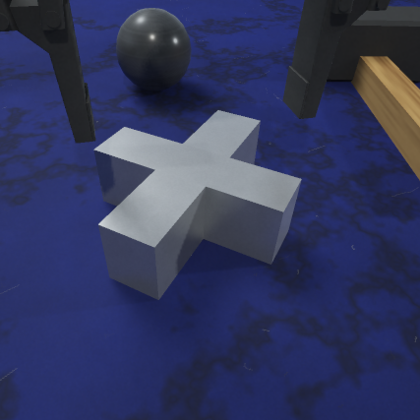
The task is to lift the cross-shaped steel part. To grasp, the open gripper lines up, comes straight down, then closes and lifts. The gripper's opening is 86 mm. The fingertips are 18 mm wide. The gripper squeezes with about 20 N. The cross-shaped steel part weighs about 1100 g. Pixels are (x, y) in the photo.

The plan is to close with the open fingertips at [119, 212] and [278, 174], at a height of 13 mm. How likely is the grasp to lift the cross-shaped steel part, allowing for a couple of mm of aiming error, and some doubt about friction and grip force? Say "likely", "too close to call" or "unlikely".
likely
